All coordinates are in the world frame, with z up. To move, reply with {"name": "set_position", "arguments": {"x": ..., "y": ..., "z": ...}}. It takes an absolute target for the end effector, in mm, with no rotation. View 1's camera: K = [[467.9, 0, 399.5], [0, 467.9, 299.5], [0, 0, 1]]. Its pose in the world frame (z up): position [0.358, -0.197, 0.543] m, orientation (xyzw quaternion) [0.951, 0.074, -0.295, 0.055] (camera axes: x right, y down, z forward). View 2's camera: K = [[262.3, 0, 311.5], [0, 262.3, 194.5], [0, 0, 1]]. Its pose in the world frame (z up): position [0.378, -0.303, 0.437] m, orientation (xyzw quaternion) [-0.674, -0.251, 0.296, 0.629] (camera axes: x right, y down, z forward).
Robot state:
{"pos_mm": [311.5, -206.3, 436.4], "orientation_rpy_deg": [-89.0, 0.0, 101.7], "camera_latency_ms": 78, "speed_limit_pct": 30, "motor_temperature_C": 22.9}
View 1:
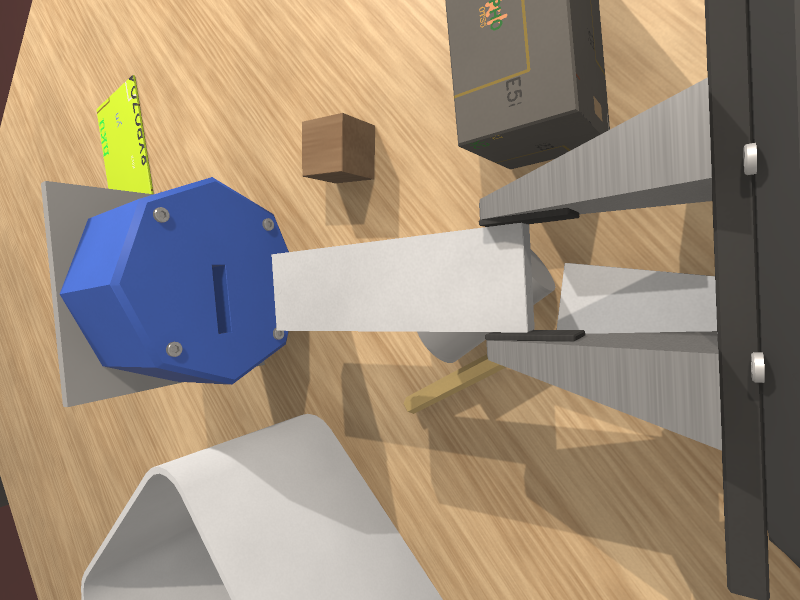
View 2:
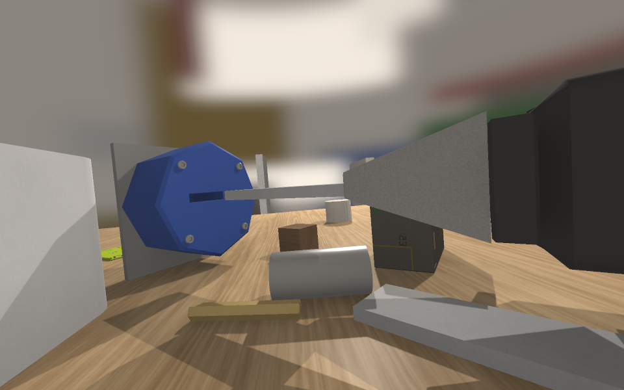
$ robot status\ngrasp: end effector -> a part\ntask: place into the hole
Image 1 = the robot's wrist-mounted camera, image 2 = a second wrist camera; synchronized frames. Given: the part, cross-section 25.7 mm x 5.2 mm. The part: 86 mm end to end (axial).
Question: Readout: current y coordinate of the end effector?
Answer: -206.3 mm
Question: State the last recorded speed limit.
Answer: 30%
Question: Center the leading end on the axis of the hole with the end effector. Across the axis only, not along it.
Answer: {"name": "set_position", "arguments": {"x": 311.5, "y": -206.3, "z": 436.4}}
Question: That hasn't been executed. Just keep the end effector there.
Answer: {"name": "set_position", "arguments": {"x": 311.5, "y": -206.3, "z": 436.4}}
